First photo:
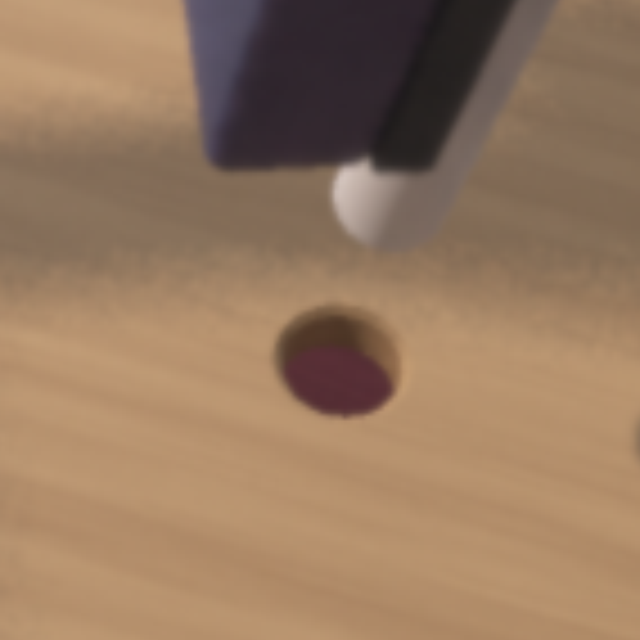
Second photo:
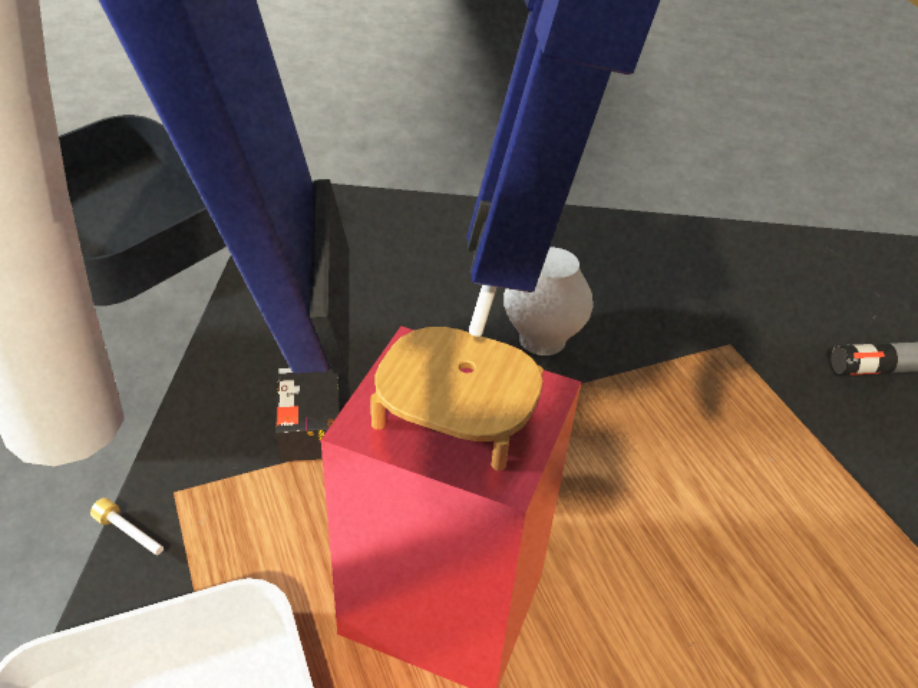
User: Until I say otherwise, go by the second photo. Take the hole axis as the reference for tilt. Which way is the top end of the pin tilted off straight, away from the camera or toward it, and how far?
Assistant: Away from the camera, 4 degrees

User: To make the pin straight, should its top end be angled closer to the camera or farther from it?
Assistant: It should be angled closer to the camera.

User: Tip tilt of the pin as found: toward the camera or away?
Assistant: As found, the tip is tilted 4° toward the camera.

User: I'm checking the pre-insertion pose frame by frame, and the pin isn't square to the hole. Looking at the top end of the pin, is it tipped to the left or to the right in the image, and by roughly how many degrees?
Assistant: To the right, about 10°

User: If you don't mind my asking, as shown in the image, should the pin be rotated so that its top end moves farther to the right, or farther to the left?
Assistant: Its top end should move 10° farther to the left.

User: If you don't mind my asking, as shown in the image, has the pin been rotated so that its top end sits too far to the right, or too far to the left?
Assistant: Its top end sits 10° too far to the right.

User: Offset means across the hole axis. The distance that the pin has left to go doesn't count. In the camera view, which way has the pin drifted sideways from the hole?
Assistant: To the right

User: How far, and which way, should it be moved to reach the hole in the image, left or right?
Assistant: 2 mm left

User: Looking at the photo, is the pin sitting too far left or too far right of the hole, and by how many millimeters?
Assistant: Too far right, 2 mm
